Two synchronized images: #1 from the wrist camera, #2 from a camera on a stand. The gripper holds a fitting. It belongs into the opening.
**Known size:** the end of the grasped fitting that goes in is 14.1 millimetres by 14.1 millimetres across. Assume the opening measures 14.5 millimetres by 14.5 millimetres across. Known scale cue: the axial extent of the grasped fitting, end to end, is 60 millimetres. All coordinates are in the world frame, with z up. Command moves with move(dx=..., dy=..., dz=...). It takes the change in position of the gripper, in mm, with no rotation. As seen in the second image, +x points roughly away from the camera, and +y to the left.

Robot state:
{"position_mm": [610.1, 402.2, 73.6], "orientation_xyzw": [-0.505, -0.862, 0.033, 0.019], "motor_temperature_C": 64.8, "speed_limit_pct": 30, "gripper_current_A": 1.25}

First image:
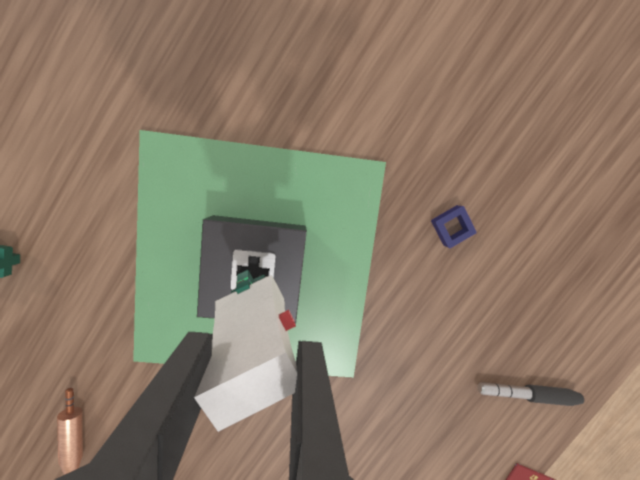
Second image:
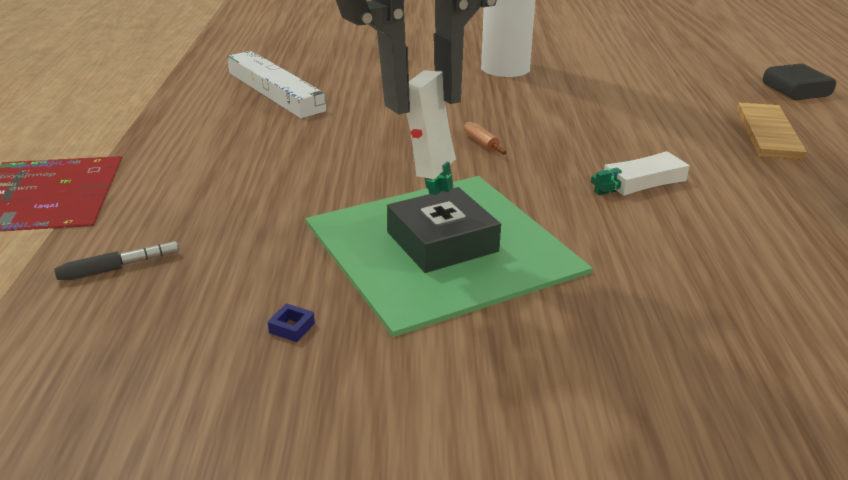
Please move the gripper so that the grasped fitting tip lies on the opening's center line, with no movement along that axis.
move(dx=-1.3, dy=-2.0, dz=0.0)
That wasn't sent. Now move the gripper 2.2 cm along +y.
move(dx=0.0, dy=22.0, dz=0.0)
